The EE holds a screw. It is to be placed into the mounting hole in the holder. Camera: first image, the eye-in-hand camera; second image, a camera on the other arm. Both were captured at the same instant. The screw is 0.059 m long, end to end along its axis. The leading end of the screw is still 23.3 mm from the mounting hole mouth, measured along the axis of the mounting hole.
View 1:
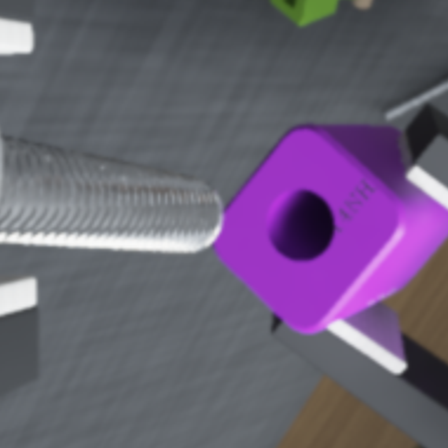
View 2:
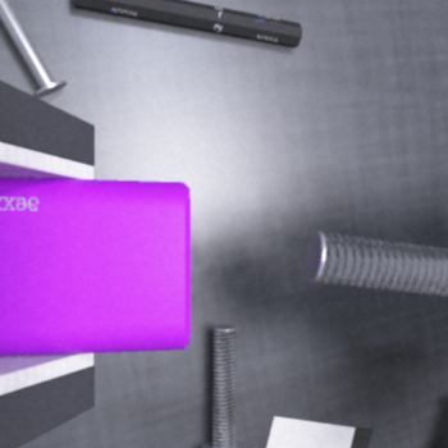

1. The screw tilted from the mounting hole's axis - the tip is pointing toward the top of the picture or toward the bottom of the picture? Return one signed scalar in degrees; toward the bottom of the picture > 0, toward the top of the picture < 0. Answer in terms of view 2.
-6.5
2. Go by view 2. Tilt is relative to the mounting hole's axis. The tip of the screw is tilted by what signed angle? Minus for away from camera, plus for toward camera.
+5.1°
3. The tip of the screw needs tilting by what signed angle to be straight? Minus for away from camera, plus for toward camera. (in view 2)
-5.1°
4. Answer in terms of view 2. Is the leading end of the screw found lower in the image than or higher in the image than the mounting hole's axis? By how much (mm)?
Higher, 1.5 mm
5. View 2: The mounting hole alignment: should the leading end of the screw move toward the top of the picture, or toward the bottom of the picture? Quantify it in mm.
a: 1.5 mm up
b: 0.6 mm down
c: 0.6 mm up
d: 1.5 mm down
d
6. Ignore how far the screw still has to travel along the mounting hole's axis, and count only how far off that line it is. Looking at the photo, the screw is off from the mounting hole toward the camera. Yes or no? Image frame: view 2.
No
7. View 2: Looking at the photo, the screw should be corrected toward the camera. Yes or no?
Yes
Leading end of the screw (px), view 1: [189, 215]
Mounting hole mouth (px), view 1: [300, 225]
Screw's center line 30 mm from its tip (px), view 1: [51, 195]
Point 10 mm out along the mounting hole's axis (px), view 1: [273, 231]
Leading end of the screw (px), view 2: [312, 256]
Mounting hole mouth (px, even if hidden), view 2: [187, 265]
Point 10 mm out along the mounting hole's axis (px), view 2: [246, 265]
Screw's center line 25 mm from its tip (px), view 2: [428, 270]
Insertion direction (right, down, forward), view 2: [-0.97, 0.00, -0.24]
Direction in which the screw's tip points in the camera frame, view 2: [-0.94, -0.11, -0.33]
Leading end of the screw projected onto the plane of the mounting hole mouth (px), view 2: [185, 256]
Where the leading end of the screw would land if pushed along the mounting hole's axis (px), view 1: [263, 203]
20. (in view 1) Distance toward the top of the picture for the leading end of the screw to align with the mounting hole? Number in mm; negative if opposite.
-4.2
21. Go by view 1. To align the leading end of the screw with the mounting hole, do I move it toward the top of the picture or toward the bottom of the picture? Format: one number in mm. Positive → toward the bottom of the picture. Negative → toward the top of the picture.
+4.2
